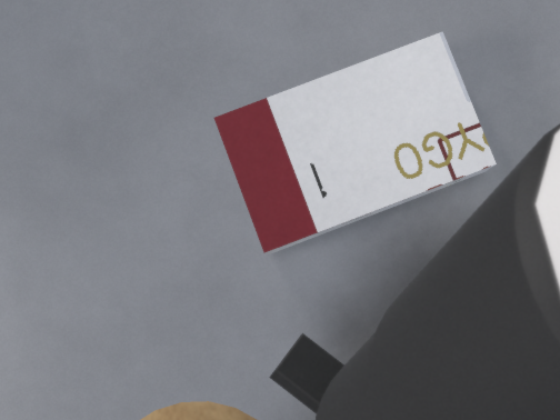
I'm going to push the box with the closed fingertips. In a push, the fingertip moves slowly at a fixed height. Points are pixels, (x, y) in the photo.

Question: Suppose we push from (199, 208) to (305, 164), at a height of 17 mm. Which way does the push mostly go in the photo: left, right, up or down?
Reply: right

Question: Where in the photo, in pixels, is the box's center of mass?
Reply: (354, 145)

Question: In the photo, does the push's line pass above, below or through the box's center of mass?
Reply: Through it

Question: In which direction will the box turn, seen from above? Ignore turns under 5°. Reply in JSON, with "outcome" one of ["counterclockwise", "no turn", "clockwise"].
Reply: {"outcome": "no turn"}
